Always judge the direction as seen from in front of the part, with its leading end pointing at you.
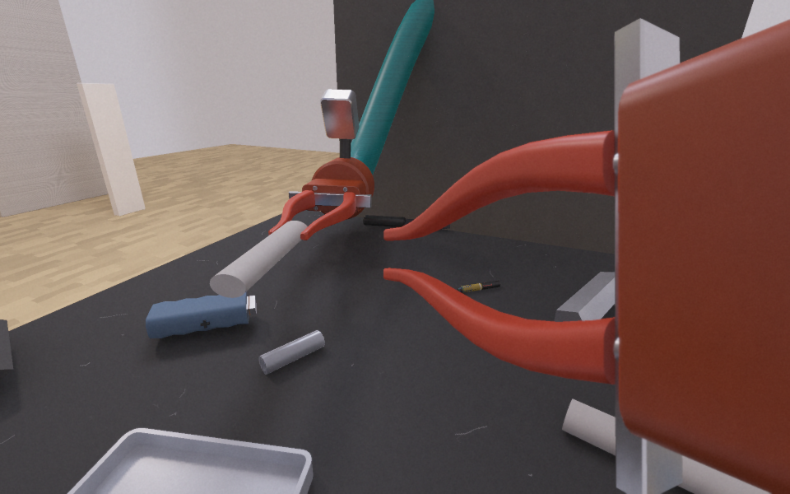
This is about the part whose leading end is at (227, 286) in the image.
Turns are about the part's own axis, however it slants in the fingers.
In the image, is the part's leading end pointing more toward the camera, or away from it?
Toward
